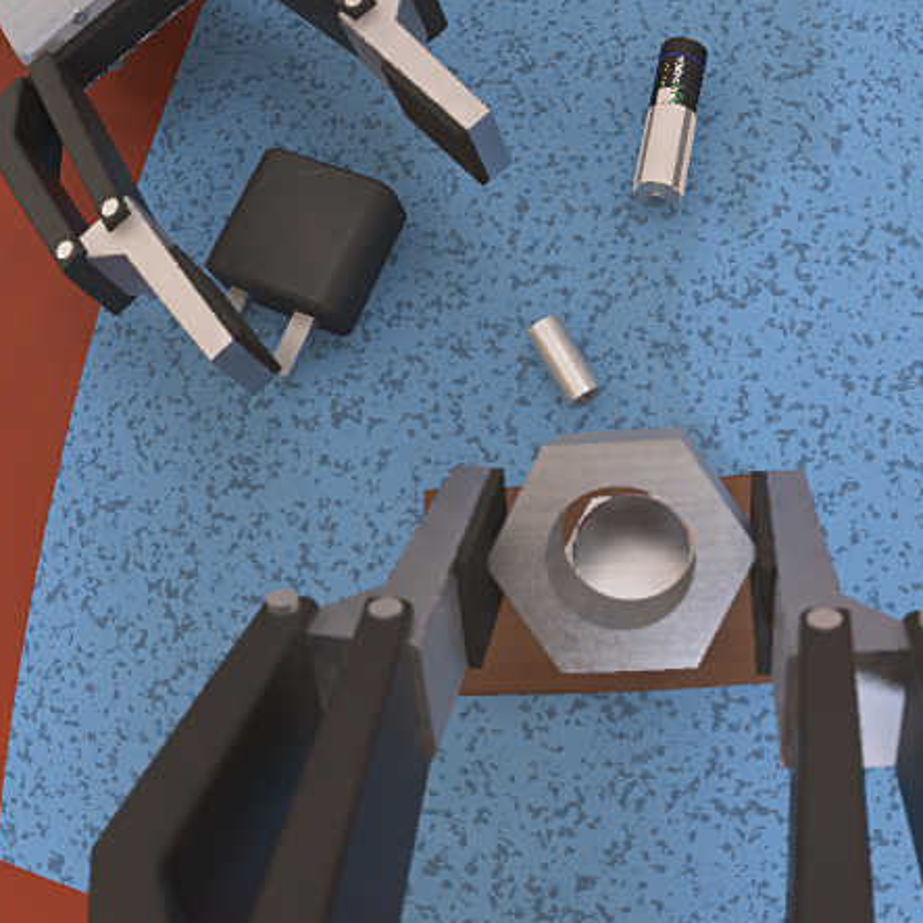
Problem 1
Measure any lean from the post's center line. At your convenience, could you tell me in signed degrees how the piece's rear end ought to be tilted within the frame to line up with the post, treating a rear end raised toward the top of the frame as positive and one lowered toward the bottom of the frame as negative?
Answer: +20.4°
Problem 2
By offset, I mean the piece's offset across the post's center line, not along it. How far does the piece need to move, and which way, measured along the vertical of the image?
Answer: 1.5 mm toward the bottom
